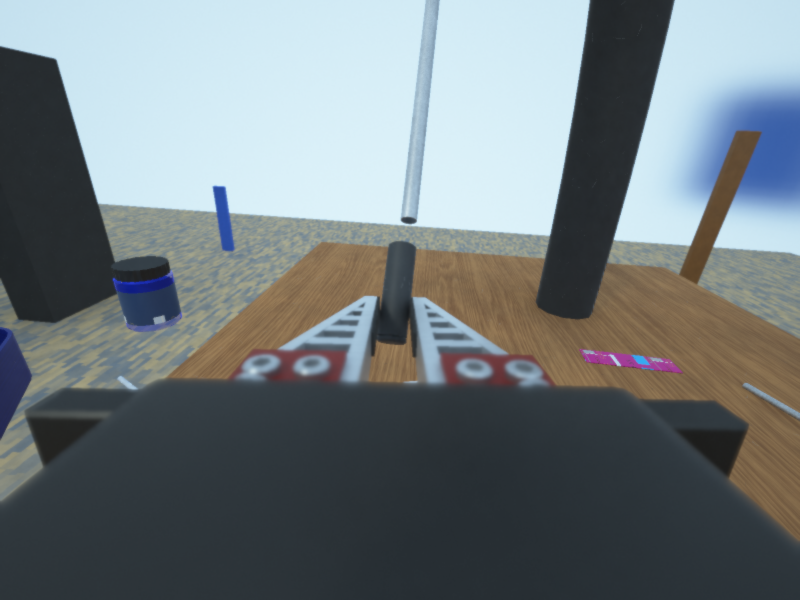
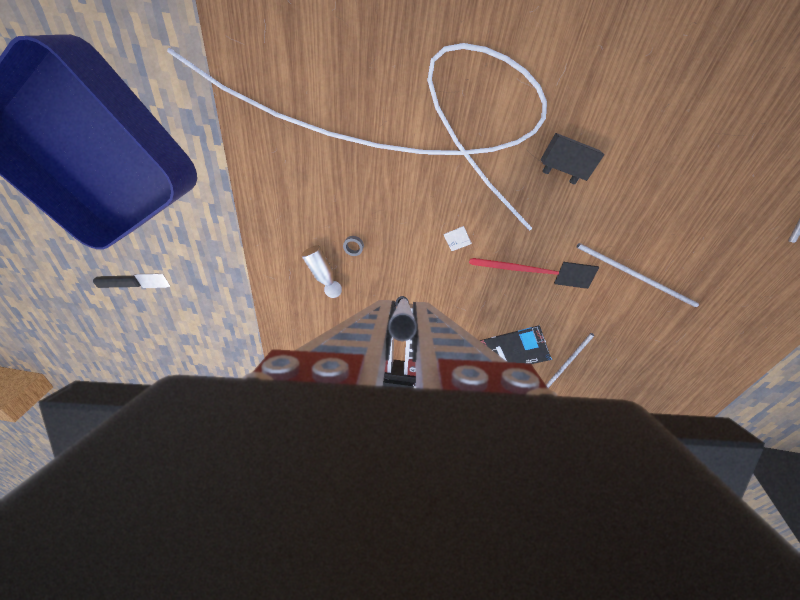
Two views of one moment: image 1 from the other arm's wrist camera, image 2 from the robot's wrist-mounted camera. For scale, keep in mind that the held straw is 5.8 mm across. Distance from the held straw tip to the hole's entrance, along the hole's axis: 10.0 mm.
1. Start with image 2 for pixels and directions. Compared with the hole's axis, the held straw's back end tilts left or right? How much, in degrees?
Left, 0.4 degrees
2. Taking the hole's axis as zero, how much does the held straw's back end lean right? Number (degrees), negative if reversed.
-0.4
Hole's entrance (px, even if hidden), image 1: (402, 246)
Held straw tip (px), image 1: (408, 220)
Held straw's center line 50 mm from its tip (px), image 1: (421, 100)
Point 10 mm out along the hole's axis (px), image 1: (405, 219)
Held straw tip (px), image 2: (403, 302)
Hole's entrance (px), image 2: (402, 303)
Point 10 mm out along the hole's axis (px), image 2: (402, 303)
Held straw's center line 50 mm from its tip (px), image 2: (403, 305)
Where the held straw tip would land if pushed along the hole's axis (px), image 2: (403, 302)
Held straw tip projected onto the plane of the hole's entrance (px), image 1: (405, 247)
